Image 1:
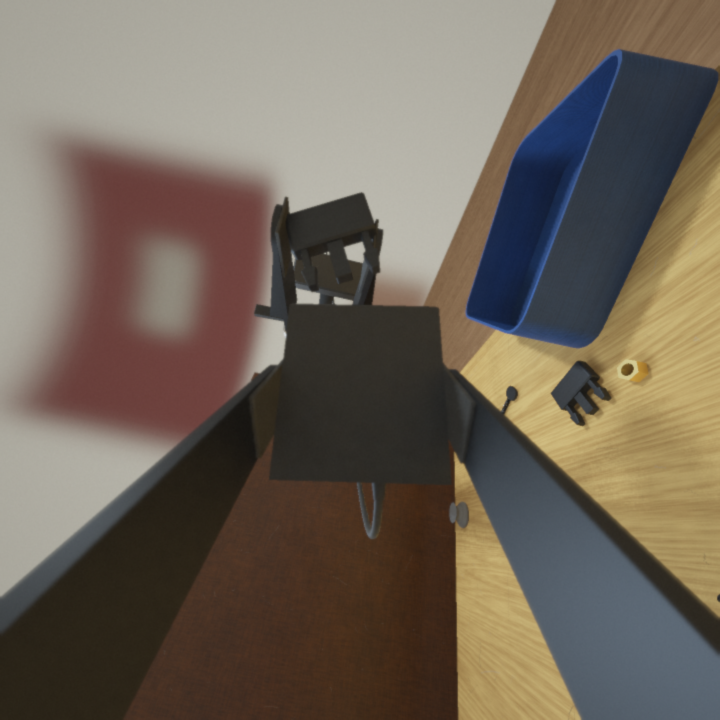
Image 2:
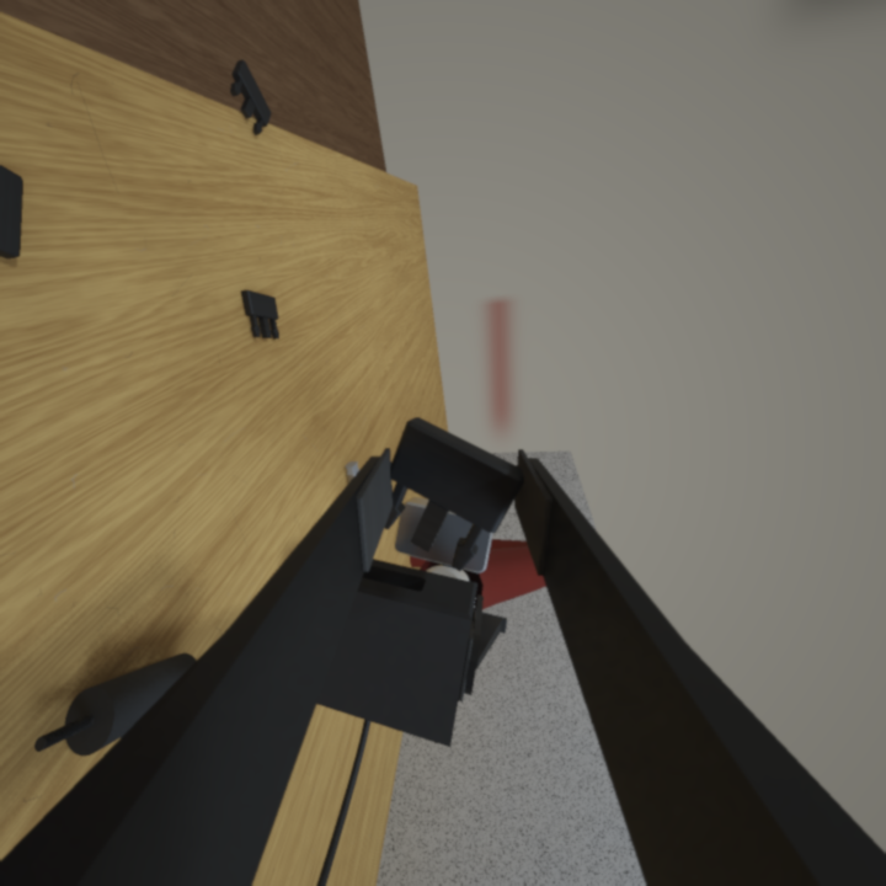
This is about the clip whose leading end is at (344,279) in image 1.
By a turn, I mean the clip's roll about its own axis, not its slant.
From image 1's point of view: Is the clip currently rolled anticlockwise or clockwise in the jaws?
Anticlockwise

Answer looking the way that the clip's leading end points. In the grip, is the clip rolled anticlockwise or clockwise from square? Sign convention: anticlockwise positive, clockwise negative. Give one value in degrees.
-17

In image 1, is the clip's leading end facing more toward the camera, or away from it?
Toward
